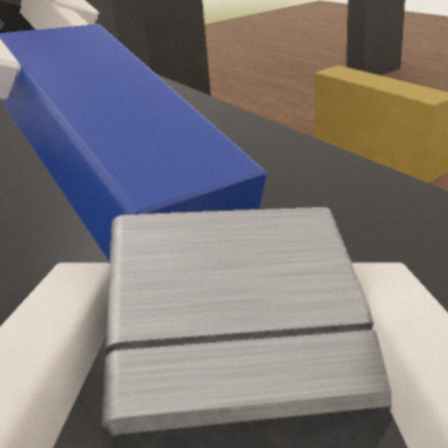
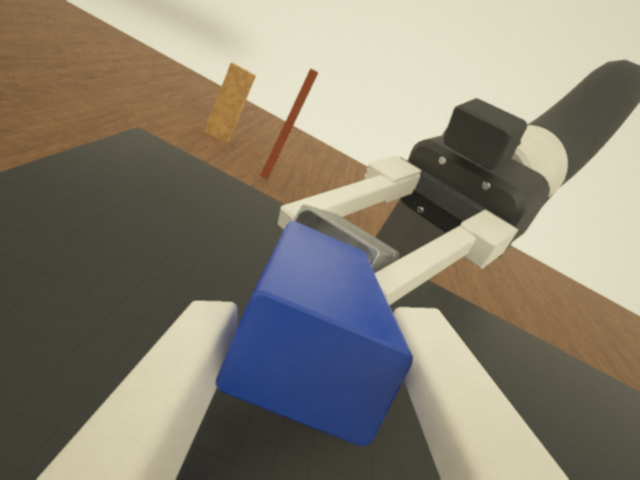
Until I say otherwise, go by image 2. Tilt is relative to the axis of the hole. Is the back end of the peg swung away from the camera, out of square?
No
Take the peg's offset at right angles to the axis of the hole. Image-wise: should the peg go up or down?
Up
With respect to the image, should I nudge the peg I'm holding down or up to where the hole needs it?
up
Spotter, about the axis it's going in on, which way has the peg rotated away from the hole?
Counterclockwise
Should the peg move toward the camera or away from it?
away
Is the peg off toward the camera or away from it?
toward
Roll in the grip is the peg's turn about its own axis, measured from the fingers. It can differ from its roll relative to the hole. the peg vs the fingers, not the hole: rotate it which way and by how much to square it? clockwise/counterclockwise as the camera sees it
counterclockwise, 22°
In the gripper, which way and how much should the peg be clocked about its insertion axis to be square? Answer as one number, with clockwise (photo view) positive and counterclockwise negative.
-22°
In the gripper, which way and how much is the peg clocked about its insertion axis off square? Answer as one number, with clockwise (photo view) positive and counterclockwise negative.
22°
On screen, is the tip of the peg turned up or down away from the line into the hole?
up
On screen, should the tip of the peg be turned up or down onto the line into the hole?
down
